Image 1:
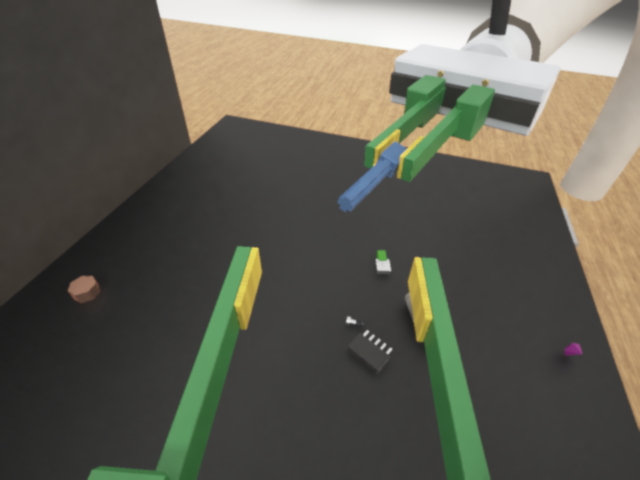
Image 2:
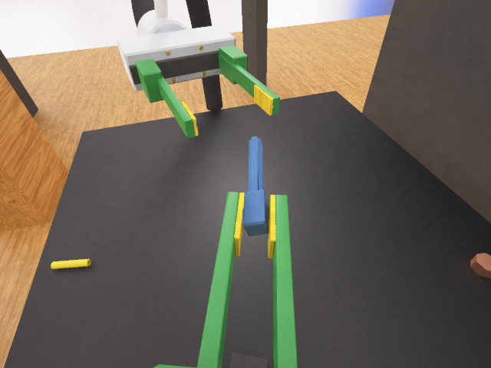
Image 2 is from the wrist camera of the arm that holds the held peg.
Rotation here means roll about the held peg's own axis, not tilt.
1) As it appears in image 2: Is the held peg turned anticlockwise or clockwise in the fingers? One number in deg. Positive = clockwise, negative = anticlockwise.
-17
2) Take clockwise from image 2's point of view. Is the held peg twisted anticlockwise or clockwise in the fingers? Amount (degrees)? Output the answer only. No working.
17 degrees anticlockwise
